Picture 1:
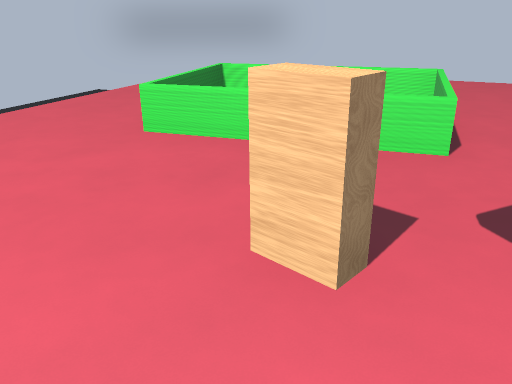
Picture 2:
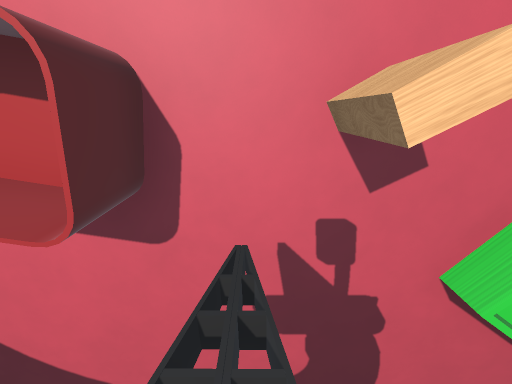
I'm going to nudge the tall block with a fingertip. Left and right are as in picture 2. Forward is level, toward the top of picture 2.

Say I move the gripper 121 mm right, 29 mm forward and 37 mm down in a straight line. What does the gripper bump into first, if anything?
Nothing
